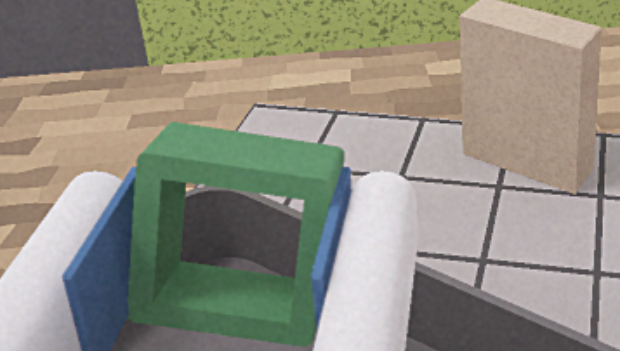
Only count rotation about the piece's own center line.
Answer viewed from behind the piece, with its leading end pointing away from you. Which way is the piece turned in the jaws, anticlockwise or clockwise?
clockwise
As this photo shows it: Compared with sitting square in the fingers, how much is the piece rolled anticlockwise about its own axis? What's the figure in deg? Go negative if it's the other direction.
-9
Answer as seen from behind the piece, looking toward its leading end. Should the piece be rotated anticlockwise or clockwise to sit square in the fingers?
anticlockwise
